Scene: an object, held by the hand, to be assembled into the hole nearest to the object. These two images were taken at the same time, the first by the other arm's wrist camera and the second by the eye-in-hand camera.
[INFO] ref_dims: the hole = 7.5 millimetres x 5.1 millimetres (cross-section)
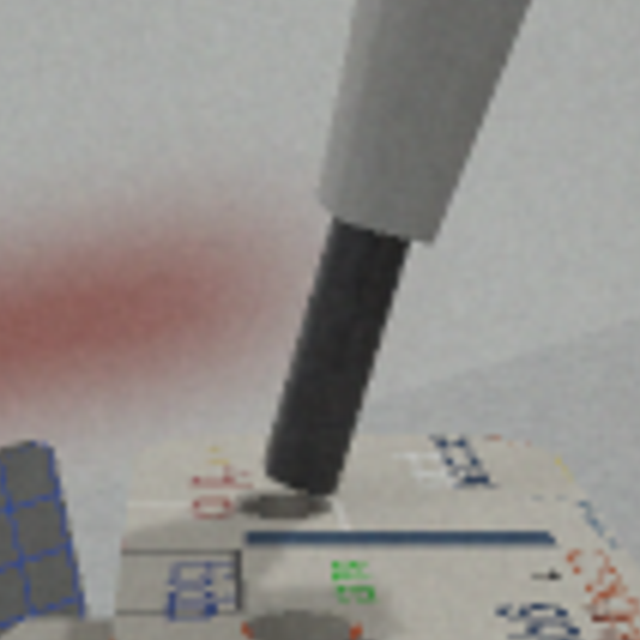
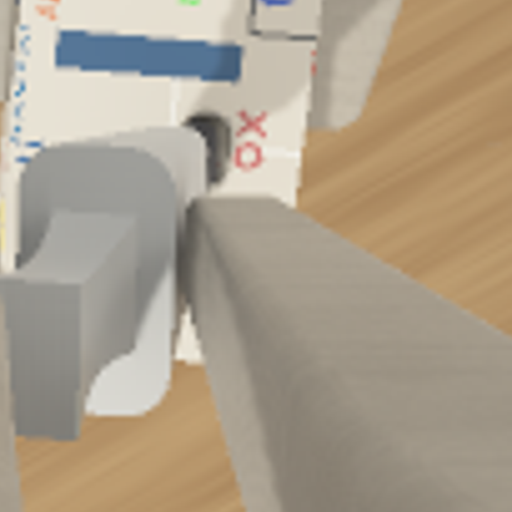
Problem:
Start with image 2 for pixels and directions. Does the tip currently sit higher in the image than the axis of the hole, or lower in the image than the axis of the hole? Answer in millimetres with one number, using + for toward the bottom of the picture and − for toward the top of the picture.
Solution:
-0.1
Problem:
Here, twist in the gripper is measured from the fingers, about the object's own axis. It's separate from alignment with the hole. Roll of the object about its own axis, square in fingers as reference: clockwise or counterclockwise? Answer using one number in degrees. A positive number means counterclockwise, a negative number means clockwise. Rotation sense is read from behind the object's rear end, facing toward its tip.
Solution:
0
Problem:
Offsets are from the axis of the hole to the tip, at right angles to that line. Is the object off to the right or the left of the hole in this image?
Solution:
The left
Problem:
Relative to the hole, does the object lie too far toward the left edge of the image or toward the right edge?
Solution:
It lies too far toward the left edge.
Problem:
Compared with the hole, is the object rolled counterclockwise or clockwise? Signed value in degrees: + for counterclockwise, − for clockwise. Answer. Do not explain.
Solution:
4
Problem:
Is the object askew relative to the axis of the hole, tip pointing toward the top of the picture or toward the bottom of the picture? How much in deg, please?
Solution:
2 deg down
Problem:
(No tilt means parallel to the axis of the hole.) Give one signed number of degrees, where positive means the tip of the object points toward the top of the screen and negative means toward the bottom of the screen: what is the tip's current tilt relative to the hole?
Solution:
-2
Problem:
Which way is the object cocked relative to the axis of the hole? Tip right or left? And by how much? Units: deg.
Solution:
15 deg right
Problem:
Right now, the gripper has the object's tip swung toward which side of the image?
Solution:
Right
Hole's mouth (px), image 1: (281, 503)
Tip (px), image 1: (298, 479)
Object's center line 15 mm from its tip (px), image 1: (369, 236)
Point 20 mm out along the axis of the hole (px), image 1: (285, 165)
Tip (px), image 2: (196, 155)
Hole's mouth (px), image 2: (204, 152)
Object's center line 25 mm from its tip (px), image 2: (153, 208)
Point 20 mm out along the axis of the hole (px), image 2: (233, 204)
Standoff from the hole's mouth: 1.5 mm
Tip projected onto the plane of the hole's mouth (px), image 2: (194, 151)
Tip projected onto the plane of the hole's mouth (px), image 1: (297, 503)
